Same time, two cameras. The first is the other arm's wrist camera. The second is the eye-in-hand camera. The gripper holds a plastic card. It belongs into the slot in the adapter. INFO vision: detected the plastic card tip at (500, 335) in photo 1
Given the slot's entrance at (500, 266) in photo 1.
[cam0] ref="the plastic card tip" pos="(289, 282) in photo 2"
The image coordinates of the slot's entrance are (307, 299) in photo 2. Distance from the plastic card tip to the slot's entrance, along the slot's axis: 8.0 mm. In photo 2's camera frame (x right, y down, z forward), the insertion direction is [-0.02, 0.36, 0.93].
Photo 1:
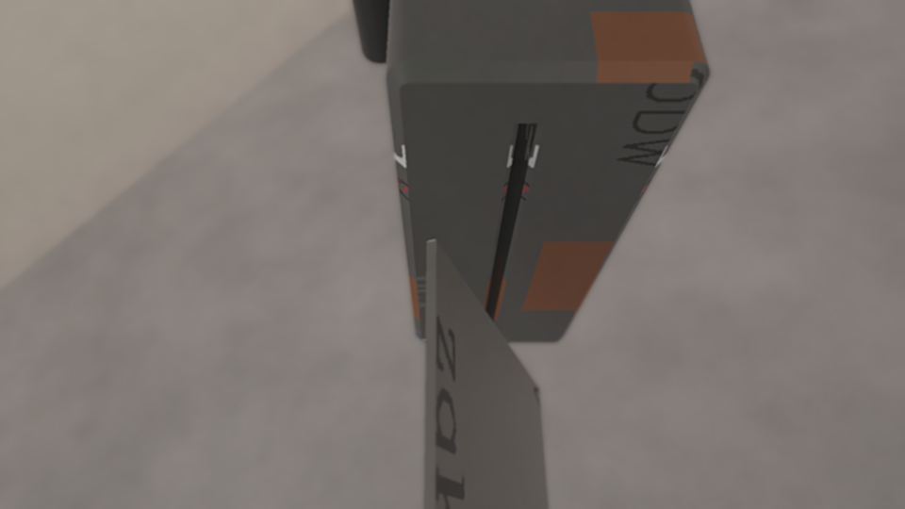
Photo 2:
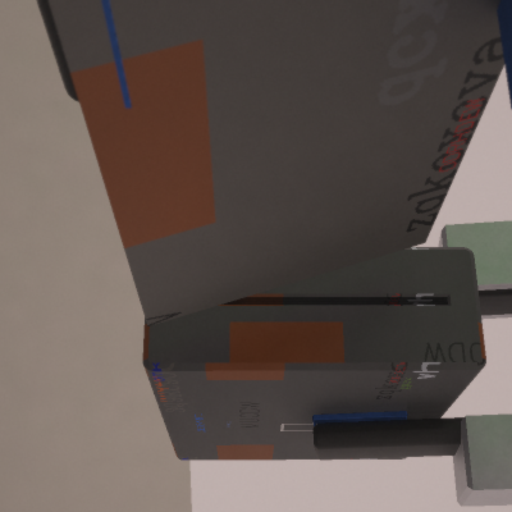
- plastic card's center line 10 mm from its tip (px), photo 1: (504, 414)
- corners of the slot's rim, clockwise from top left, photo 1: (518, 132), (536, 132), (490, 336), (481, 336)
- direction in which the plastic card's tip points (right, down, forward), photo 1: [0.00, -0.89, 0.46]
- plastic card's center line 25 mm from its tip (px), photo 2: (297, 212)
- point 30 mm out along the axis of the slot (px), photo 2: (321, 221)
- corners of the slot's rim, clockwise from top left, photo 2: (169, 296), (444, 295), (444, 303), (168, 303)
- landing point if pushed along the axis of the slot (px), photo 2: (287, 299)
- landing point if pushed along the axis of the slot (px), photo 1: (497, 279)
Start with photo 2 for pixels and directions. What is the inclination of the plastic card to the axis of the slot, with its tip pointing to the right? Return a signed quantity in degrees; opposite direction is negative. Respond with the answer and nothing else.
0
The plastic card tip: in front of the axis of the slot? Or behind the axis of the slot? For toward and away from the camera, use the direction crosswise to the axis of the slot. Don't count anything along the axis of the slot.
in front
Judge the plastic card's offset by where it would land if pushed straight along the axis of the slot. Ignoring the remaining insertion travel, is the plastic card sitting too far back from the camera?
No.
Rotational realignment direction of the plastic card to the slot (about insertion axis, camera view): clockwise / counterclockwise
clockwise
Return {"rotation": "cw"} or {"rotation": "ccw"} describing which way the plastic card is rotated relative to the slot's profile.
{"rotation": "ccw"}
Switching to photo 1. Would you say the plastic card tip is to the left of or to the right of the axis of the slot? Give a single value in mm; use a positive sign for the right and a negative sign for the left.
0
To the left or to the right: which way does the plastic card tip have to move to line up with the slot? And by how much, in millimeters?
0 mm
